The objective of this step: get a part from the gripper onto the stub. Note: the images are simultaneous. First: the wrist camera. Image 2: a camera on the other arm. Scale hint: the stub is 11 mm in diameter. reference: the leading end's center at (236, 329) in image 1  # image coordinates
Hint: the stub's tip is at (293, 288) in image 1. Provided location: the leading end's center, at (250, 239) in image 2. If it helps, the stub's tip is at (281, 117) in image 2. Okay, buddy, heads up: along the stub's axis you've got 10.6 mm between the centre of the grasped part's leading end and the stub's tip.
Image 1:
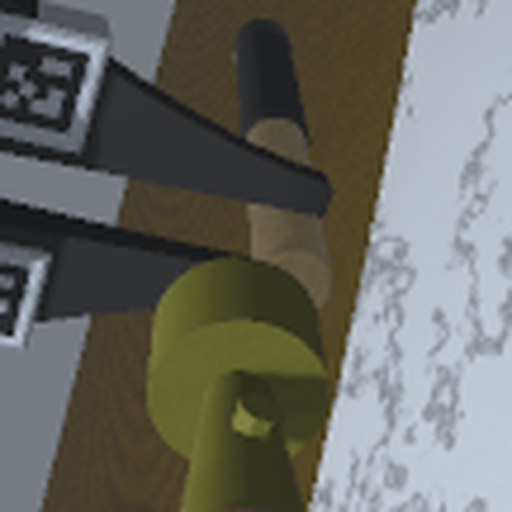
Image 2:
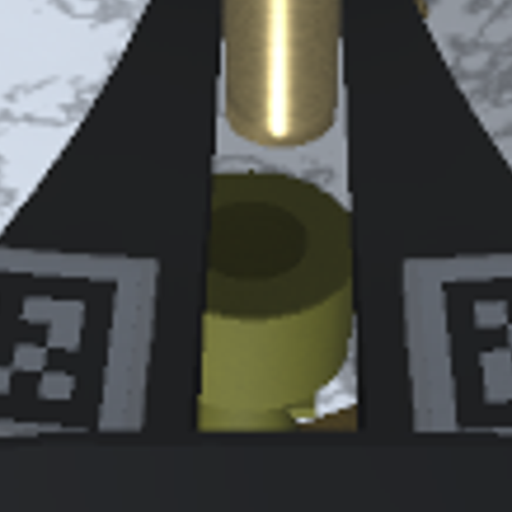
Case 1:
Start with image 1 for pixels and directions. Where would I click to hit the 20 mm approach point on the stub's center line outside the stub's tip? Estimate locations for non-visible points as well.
(303, 361)
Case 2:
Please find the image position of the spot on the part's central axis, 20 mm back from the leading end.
(239, 415)
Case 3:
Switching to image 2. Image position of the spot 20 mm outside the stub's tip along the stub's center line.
(280, 246)
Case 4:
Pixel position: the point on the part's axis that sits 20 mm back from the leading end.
(248, 352)
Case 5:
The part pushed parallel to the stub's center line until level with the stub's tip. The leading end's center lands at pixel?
(250, 167)
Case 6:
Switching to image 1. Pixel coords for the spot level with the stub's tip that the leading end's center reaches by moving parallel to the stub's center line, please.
(235, 292)
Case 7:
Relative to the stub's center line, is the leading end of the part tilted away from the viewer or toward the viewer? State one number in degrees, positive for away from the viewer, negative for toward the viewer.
-1
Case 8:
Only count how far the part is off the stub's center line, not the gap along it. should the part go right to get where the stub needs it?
yes
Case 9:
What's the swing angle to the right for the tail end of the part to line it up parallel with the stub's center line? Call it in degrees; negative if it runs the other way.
0
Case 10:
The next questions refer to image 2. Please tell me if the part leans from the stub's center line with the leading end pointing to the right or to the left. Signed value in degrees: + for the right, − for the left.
+1
